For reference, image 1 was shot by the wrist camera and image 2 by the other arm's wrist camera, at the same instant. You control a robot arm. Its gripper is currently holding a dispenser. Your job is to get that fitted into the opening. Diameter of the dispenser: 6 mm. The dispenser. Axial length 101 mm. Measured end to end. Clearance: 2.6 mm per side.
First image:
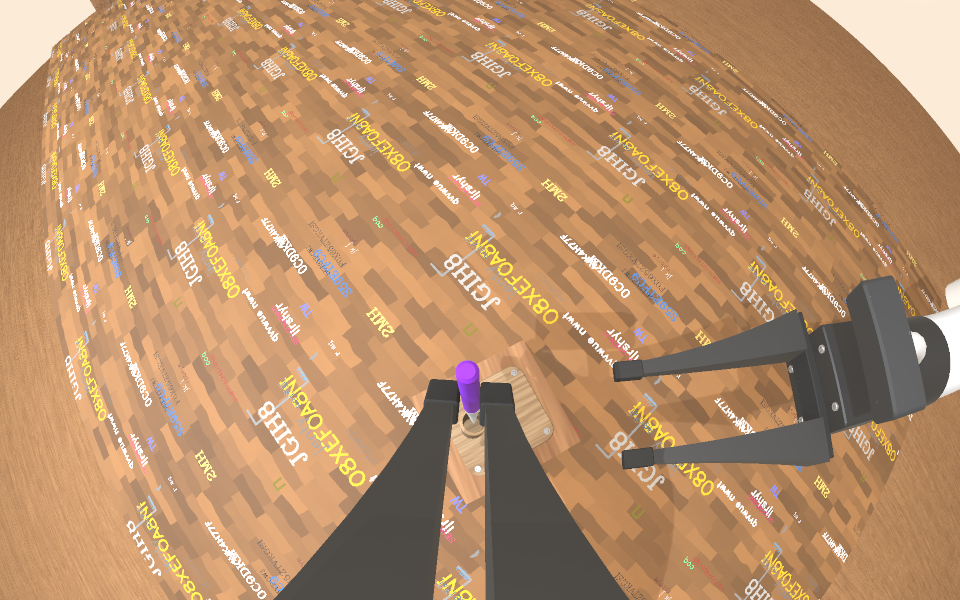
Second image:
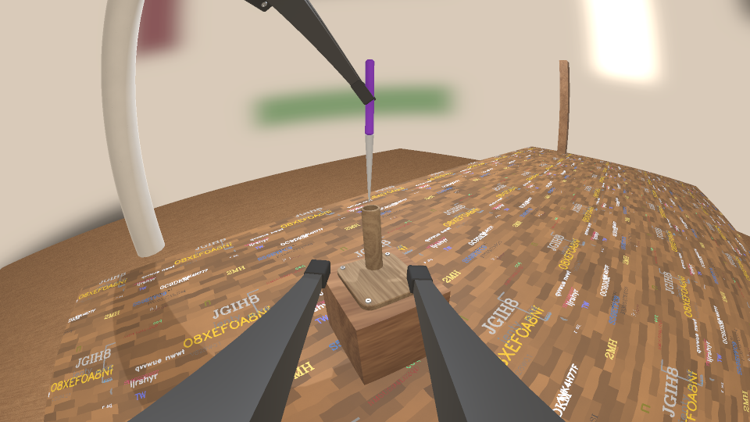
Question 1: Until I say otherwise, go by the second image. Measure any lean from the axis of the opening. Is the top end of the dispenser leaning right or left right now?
Right

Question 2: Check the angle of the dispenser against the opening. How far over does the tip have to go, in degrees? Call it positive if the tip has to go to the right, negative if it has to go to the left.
+3°

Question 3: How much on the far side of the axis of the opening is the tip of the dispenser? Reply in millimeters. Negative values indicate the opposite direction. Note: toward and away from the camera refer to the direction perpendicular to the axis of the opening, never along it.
0.0

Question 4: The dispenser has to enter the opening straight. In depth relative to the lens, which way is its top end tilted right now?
Away from the lens

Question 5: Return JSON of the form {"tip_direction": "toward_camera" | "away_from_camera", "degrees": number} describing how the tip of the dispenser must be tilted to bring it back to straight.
{"tip_direction": "away_from_camera", "degrees": 2}
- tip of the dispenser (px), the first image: (474, 422)
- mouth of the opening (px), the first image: (473, 421)
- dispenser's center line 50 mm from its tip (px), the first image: (471, 405)
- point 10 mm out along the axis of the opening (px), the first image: (474, 420)
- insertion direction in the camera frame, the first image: [-0.03, 0.35, 0.94]
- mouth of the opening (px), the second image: (370, 207)
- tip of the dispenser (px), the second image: (369, 201)
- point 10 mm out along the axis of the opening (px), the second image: (369, 194)
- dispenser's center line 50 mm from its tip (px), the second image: (369, 132)
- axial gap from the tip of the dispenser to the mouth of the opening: 4.8 mm
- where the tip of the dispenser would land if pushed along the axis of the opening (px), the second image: (369, 207)
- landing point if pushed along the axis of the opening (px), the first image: (473, 422)

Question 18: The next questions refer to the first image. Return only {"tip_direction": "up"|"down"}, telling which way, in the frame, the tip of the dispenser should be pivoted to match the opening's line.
{"tip_direction": "up"}

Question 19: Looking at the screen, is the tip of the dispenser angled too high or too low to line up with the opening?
Too low
